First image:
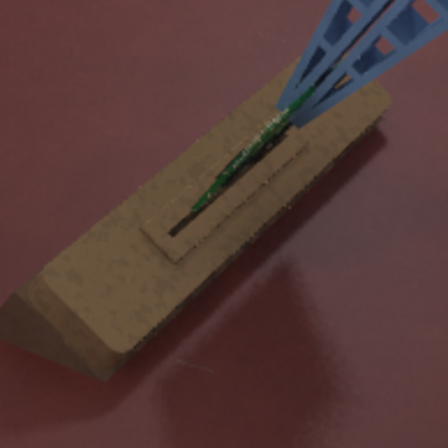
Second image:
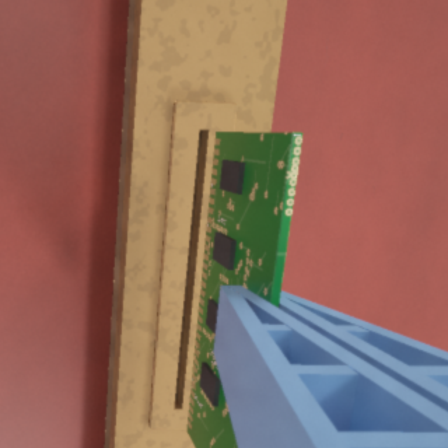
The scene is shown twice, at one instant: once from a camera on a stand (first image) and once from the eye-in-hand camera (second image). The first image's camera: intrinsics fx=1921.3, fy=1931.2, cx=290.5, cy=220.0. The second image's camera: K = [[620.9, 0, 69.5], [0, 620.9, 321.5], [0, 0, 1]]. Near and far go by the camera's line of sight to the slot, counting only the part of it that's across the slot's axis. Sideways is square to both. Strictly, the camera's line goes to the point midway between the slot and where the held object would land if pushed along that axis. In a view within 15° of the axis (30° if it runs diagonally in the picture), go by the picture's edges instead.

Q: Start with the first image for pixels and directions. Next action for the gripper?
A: It's lined up and straight, so slide it straight in.
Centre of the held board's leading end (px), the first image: [251, 158]
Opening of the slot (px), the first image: [230, 182]
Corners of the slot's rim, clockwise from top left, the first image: [168, 231], [281, 132], [287, 137], [174, 237]
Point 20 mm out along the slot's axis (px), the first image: [265, 143]
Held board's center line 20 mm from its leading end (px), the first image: [288, 119]
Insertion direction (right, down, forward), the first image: [-0.53, 0.55, 0.65]
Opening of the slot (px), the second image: [190, 278]
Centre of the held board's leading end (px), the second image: [203, 292]
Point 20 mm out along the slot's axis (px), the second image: [213, 300]
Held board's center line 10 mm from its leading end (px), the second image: [216, 303]
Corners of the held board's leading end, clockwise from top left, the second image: [214, 138], [222, 138], [193, 425], [186, 425]
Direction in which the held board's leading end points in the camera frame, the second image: [-0.06, -0.29, 0.95]
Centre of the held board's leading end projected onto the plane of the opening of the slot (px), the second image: [190, 279]
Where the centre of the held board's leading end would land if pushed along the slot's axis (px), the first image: [230, 182]
